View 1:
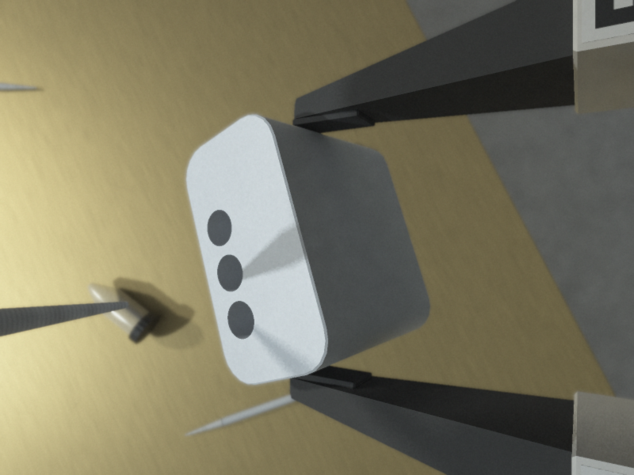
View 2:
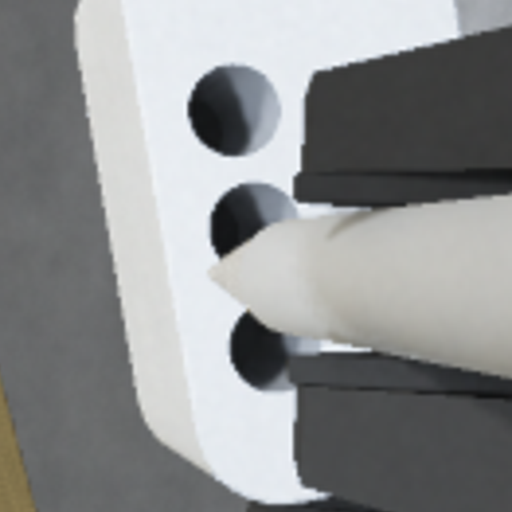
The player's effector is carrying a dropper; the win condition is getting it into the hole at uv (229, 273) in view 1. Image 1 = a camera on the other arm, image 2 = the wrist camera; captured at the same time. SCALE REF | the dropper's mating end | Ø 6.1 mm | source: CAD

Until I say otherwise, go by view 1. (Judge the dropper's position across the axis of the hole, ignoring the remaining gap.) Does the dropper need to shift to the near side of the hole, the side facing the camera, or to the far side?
near

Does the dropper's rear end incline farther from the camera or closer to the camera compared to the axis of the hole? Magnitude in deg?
1 degree farther

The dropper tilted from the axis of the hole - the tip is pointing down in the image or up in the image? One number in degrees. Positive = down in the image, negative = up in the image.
0
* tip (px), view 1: (126, 304)
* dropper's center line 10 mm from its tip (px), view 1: (66, 313)
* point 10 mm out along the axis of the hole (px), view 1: (188, 277)
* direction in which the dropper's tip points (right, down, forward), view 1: [0.60, -0.01, 0.80]
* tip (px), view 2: (216, 273)
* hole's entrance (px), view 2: (255, 228)
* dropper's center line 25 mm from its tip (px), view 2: (270, 275)
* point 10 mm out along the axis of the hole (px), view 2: (275, 226)
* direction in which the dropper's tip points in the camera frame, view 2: [-0.23, 0.03, 0.97]
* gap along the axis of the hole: 19.0 mm
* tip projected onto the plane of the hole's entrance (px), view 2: (182, 272)
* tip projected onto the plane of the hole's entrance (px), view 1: (212, 292)
